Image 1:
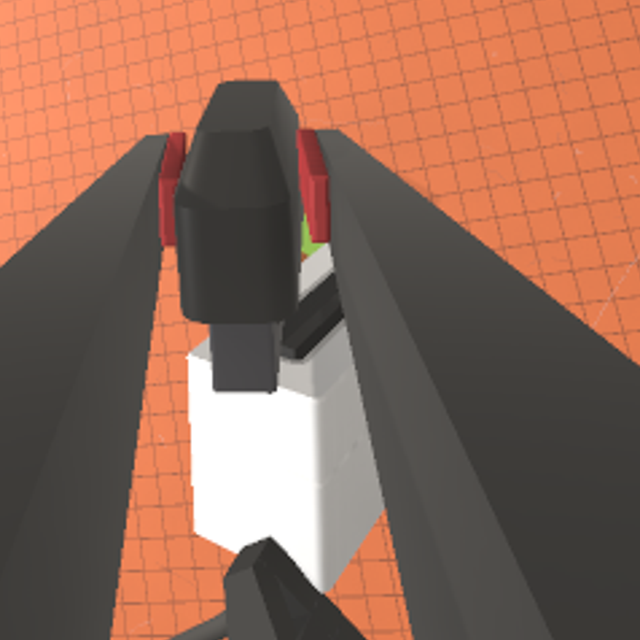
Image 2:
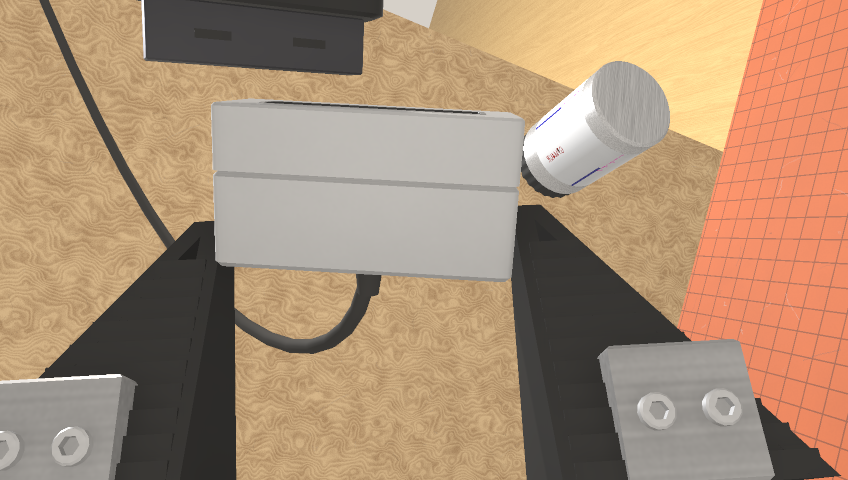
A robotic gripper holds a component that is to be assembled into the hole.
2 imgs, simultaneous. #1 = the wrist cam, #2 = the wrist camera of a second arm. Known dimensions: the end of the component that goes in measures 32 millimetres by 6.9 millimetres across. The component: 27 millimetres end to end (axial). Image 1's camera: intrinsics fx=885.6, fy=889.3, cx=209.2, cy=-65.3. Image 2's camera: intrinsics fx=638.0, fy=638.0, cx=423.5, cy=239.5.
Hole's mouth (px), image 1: (332, 299)
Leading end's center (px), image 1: (255, 319)
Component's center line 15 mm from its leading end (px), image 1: (247, 200)
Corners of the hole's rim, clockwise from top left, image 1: (247, 346), (358, 249), (403, 260), (299, 363)
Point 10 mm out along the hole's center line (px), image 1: (330, 229)
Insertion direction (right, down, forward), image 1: [0.04, 1.00, 0.08]
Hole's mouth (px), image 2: (373, 107)
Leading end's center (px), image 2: (258, 68)
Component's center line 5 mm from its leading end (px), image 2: (257, 34)
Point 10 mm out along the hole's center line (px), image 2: (376, 39)
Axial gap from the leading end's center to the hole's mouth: 5 mm
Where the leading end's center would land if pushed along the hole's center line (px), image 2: (258, 101)
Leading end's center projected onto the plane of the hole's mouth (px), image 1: (257, 358)
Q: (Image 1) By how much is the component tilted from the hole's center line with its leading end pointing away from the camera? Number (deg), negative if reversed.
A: -1
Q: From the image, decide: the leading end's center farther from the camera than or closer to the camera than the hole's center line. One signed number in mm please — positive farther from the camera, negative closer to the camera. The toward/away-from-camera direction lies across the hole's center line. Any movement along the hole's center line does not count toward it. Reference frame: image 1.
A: -15
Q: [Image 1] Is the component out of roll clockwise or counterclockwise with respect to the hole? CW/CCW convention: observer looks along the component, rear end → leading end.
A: Counterclockwise
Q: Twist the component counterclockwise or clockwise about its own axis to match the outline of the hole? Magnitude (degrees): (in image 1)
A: 28 degrees clockwise
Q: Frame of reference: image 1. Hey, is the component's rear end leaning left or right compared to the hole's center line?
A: Left
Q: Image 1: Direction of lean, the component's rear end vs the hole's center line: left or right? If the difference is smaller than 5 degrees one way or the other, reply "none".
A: none
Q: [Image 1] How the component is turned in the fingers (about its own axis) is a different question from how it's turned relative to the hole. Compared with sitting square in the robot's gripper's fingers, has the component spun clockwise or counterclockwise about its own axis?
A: Clockwise
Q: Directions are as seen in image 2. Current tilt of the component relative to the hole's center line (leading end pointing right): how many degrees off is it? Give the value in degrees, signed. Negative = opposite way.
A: 0
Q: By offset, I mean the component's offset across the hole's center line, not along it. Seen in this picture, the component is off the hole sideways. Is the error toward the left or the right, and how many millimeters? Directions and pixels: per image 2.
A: Toward the left, 18 mm
